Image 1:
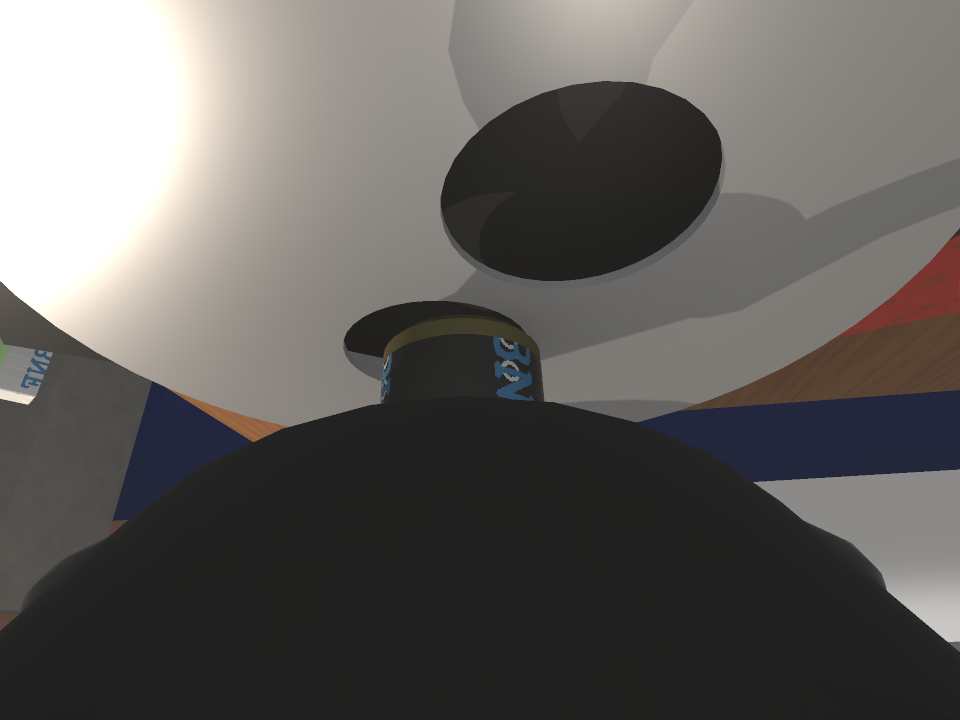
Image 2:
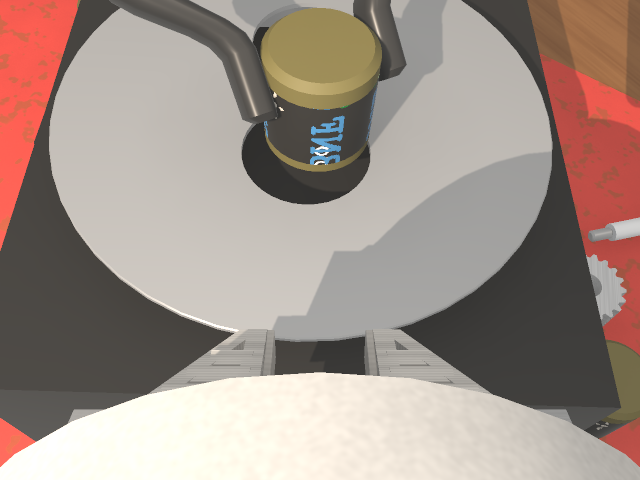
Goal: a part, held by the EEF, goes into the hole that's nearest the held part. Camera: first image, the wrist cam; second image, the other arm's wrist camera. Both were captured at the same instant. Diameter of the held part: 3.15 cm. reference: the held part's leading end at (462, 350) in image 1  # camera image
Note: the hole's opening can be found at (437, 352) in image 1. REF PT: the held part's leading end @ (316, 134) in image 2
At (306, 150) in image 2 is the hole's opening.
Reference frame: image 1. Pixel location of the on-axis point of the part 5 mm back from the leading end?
(462, 372)

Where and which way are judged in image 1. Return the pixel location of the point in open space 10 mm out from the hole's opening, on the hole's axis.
(437, 395)

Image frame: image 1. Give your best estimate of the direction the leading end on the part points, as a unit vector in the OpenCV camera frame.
[-0.03, -0.89, 0.46]

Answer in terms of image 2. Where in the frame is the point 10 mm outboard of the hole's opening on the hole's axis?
(307, 128)

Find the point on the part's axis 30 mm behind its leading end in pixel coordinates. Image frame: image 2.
(320, 59)

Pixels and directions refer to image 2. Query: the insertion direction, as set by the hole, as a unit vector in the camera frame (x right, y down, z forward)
[-0.05, 0.51, 0.86]

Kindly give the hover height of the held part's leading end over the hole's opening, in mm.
1.5 mm

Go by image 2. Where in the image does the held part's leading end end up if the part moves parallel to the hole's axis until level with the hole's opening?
(316, 137)

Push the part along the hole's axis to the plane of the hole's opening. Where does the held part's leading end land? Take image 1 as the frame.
(462, 344)

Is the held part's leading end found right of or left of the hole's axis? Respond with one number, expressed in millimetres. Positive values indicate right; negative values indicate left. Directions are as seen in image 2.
+2.9

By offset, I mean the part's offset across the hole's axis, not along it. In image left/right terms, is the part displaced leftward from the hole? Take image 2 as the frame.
No

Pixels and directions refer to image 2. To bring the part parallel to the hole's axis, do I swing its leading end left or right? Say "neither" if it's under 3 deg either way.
neither

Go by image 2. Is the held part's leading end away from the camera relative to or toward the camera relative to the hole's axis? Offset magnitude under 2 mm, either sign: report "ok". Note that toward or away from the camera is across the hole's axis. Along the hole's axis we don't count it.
Away

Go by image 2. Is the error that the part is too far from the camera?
Yes
